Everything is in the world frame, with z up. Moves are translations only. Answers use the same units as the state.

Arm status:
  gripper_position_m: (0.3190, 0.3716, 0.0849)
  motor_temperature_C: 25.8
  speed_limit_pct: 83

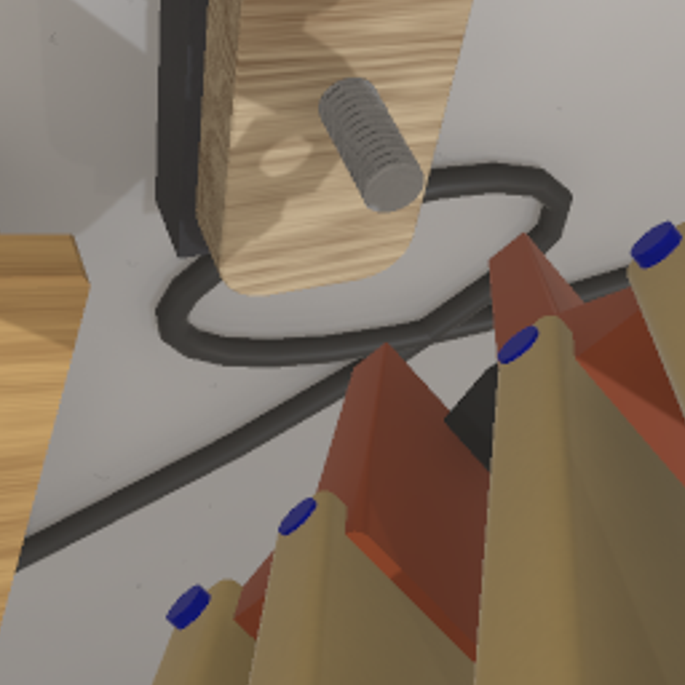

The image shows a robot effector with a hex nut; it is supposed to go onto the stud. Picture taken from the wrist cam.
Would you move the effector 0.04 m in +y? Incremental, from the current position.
(0.0000, 0.0400, 0.0000)
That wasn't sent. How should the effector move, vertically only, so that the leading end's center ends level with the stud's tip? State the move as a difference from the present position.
(0.0000, 0.0000, -0.0382)
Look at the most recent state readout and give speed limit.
83%
